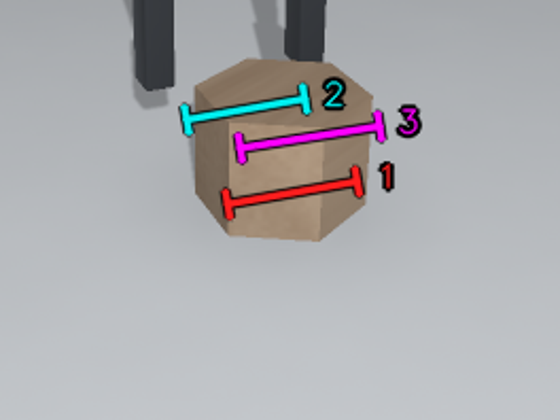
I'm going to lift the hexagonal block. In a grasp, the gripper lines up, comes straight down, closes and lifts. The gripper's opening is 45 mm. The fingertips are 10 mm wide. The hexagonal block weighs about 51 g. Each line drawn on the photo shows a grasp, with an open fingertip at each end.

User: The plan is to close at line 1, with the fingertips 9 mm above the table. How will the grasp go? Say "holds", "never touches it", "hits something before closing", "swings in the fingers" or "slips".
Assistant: hits something before closing
